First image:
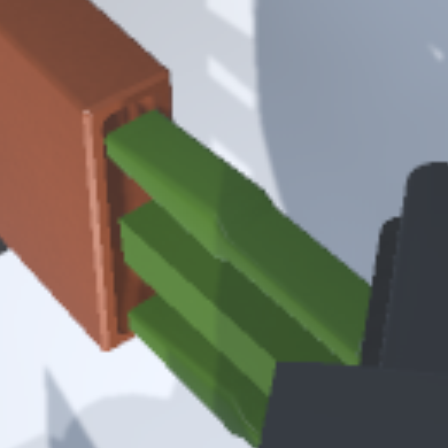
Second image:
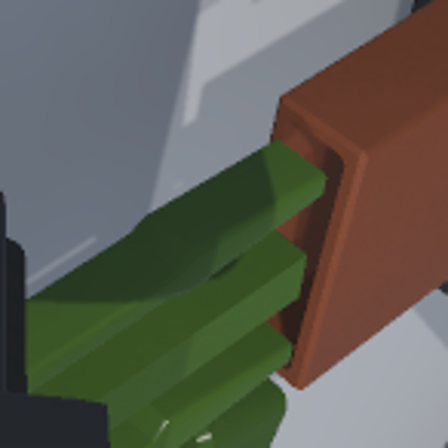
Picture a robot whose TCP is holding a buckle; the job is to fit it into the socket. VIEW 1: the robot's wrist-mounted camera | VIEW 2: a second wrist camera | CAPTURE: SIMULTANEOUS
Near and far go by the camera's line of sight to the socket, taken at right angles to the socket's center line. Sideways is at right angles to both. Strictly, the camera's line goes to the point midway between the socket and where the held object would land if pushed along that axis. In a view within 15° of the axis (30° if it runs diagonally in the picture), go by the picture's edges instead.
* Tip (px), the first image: (143, 222)
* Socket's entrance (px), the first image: (138, 218)
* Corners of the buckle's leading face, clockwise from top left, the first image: (104, 135), (157, 107), (178, 301), (130, 332)
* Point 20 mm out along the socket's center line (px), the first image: (298, 378)
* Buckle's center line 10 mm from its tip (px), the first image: (222, 293)
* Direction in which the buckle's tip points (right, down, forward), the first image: [-0.67, -0.36, 0.65]
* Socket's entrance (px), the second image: (288, 250)
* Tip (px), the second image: (282, 253)
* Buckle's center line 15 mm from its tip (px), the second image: (135, 355)
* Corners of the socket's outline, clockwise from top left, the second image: (288, 117), (346, 159), (288, 374), (236, 331)
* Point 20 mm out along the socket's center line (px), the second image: (95, 384)
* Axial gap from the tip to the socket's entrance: 1 mm
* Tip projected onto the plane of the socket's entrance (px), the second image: (287, 249)
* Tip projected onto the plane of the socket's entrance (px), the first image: (138, 218)

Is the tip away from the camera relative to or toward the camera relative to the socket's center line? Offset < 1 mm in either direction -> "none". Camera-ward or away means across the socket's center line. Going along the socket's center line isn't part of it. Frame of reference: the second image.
none

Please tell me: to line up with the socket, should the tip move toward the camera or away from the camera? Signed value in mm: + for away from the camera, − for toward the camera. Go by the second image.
0

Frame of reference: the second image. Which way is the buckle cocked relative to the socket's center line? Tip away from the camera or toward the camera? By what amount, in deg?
Toward, 2.8 degrees
